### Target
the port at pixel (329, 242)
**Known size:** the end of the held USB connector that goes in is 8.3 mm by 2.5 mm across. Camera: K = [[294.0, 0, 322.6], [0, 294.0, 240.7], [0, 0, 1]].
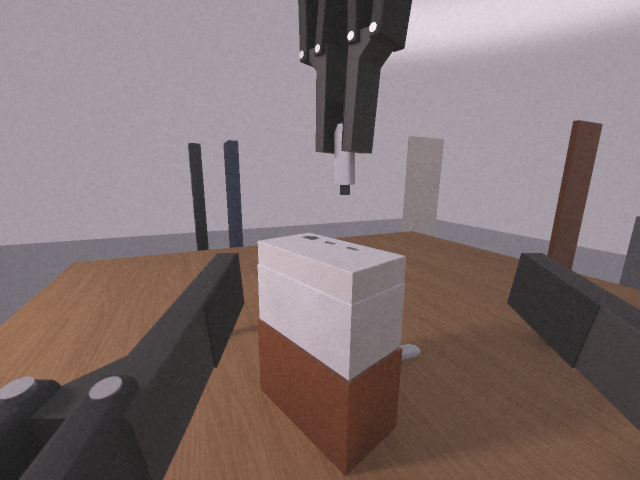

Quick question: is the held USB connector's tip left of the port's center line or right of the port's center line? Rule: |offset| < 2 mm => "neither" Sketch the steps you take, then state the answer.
Bottom at (344, 194), port at (329, 242)
Gap along the axis ≈ 32.1 mm
Pushed straight in, it lands at (343, 240)
Its miss has a component of 13.6 px right
Scale that way ≈ 1.43 px/mm
Offset = 13.6 / 1.43 = 9.5 mm
Final answer: Right

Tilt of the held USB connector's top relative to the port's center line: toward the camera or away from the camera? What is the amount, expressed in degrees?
1 degree toward

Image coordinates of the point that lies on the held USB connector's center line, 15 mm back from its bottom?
(344, 172)

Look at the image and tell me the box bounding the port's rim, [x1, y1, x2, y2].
[324, 241, 335, 244]

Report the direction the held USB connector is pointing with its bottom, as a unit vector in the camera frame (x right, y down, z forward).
[0.03, 0.97, 0.24]

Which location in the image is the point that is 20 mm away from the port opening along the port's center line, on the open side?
(330, 213)

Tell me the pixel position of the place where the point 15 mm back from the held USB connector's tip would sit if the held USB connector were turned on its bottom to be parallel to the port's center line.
(345, 172)

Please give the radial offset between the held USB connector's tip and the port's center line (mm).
13.5
